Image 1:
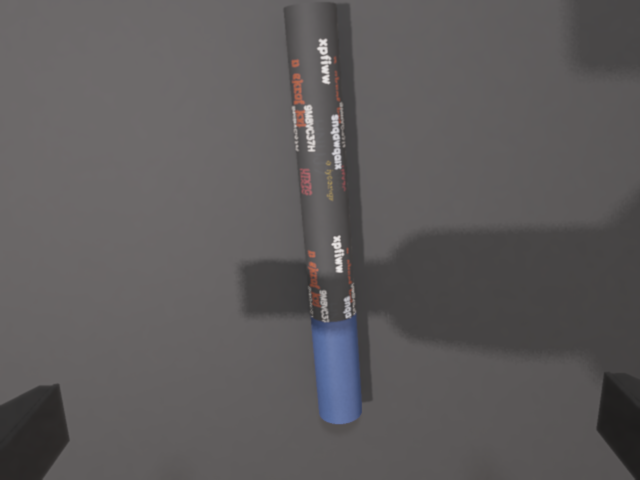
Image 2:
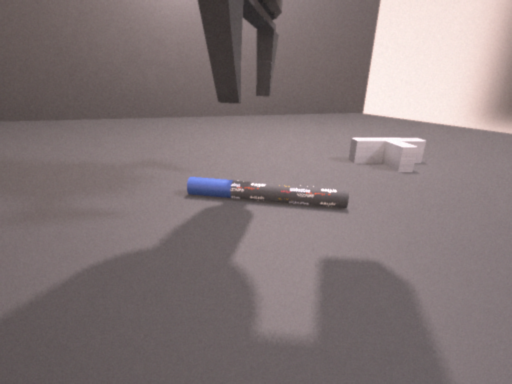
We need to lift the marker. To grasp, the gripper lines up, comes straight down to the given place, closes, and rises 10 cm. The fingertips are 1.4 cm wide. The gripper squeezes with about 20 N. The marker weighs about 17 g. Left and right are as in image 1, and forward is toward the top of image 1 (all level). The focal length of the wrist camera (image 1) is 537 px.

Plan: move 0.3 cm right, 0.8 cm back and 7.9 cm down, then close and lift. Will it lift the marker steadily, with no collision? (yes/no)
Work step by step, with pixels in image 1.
Open fingertips: (179, 297) and (491, 290)
Their height above the table: 0.7 cm
Way in: clear.
The fingers overlap it by 1.0 cm from their tips.
Width at the pads: 1.6 cm
Once gripped, the pads press on it head-on.
Weight: about 17 g
Center of mass: (327, 231), 2.6 cm horizontally from the middle of where it's gripped
The pads can hold that.
Answer: yes

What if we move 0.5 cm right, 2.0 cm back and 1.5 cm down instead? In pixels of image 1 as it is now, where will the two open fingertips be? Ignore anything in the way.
(123, 448) and (577, 439)

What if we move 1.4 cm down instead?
(92, 377) and (569, 366)

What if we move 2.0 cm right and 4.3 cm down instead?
(206, 323) and (597, 314)

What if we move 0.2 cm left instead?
(56, 412) and (590, 400)

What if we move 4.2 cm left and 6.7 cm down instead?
(31, 290) and (368, 282)
